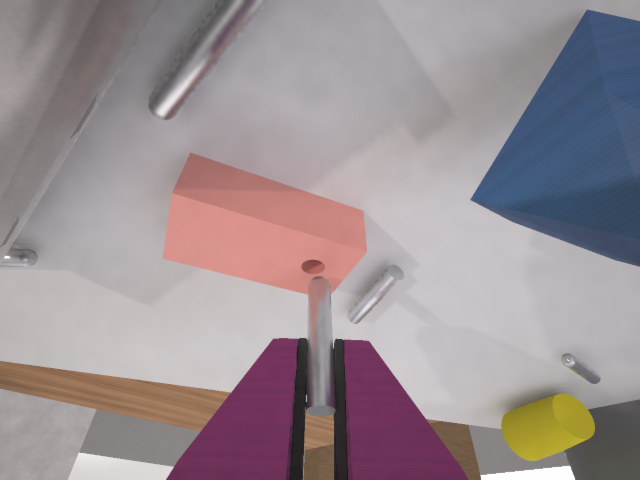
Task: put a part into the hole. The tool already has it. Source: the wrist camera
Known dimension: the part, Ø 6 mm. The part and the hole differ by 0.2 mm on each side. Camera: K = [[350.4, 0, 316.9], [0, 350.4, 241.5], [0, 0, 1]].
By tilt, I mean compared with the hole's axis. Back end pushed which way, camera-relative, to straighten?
Away from the camera.
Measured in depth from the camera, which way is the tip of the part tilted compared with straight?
Away from the camera
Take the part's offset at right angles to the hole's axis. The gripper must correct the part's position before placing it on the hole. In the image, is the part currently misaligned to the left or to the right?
To the right
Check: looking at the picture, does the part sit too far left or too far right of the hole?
Too far right
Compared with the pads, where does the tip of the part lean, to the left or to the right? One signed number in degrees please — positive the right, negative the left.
-2
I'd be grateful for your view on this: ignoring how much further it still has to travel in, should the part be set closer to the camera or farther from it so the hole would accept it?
closer
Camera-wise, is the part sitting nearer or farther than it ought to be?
farther
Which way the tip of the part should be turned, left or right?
It should be turned to the right.
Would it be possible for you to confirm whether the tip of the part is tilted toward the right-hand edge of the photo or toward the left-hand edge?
It is tilted toward the left-hand edge.
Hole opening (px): (313, 267)
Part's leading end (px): (319, 278)
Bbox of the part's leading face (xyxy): [314, 275, 324, 282]
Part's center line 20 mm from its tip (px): (320, 345)
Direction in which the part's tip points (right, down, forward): [-0.01, -0.70, 0.71]
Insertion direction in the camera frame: [0.02, -0.75, 0.66]
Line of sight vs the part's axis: 50°
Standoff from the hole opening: 2.0 mm
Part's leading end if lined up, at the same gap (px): (312, 273)
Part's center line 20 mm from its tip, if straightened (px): (317, 348)
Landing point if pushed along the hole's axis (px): (319, 272)
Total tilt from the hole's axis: 5°
